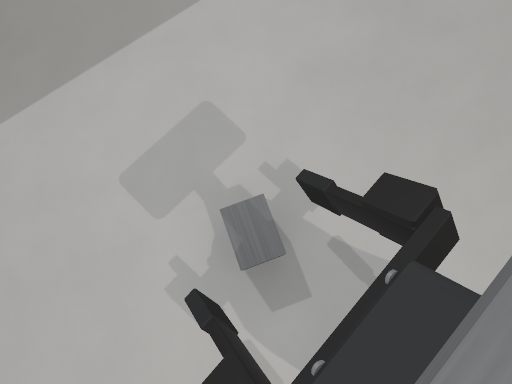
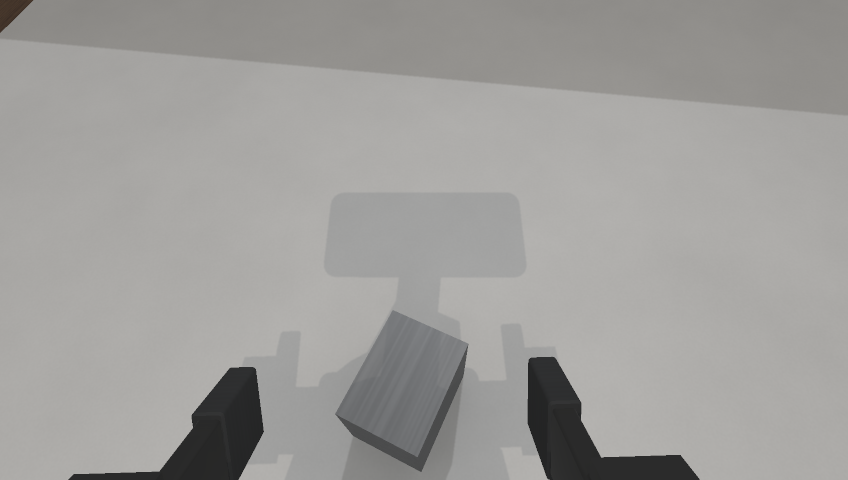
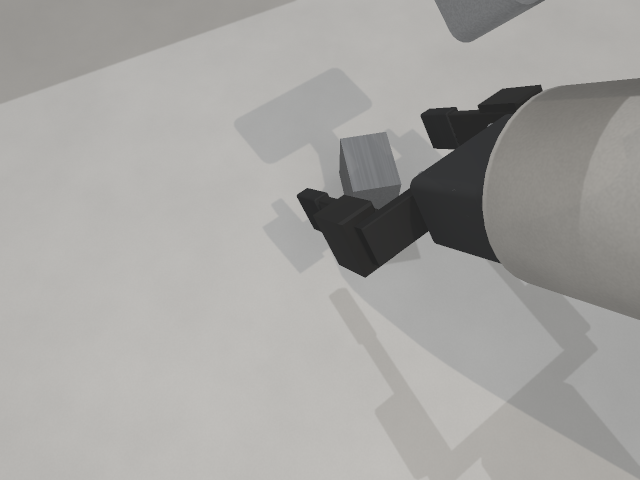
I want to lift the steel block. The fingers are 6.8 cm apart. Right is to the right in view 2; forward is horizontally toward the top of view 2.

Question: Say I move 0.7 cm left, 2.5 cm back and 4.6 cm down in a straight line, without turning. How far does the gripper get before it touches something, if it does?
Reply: About 3.2 cm
